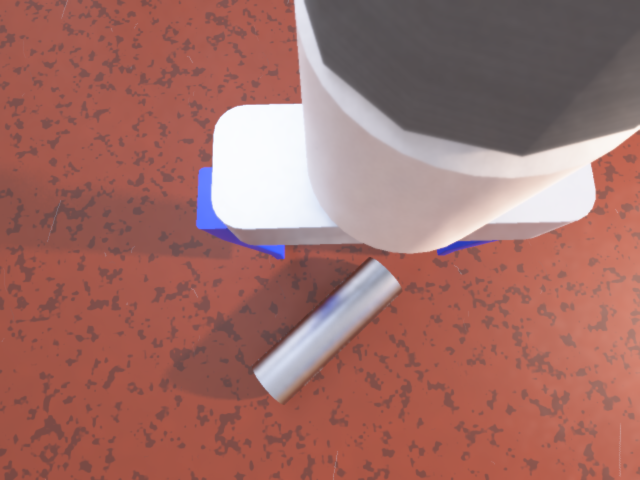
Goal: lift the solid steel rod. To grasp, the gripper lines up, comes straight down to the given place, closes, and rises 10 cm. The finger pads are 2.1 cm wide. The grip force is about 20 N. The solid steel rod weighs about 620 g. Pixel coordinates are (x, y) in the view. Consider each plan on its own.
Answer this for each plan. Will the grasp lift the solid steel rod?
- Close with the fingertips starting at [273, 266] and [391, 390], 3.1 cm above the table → No
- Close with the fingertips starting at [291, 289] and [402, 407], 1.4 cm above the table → Yes
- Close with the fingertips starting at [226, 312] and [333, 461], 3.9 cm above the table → No
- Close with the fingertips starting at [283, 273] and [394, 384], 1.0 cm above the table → Yes
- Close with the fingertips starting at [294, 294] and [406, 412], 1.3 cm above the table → Yes
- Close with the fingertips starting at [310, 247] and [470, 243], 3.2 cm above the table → No
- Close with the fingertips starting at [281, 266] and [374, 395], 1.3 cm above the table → Yes
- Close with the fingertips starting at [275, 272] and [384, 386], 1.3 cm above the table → Yes
